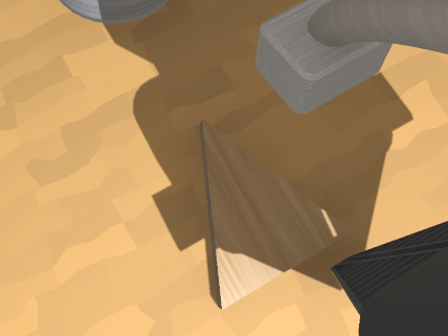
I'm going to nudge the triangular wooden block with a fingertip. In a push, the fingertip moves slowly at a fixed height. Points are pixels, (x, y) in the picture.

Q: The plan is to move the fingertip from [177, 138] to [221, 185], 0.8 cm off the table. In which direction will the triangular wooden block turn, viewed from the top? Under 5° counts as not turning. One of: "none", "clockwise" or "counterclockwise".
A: clockwise
